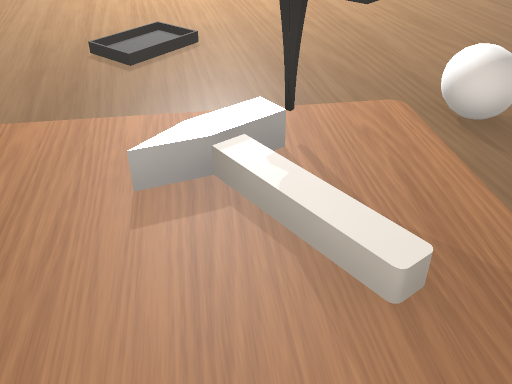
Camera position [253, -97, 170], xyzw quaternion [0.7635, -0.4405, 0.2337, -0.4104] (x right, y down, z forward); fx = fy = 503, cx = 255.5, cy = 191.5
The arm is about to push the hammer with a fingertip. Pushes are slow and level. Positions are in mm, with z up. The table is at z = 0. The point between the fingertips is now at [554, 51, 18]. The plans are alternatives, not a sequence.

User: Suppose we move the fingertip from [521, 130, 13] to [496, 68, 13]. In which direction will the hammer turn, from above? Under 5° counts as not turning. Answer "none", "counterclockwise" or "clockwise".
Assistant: none

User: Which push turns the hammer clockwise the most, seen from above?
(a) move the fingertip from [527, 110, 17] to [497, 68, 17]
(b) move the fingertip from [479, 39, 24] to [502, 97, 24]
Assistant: (b)

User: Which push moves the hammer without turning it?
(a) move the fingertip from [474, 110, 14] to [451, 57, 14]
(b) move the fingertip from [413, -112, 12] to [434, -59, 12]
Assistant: (b)

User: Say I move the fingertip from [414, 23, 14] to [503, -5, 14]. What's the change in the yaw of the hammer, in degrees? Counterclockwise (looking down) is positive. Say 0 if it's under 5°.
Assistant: 36

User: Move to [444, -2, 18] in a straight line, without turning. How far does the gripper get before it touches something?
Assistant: About 21 mm

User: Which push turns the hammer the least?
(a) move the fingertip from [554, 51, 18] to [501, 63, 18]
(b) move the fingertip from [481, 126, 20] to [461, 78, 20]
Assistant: (a)

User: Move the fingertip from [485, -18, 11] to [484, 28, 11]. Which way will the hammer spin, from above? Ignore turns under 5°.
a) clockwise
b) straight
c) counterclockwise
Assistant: a

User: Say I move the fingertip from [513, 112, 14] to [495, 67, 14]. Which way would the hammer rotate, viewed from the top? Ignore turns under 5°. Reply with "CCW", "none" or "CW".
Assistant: none
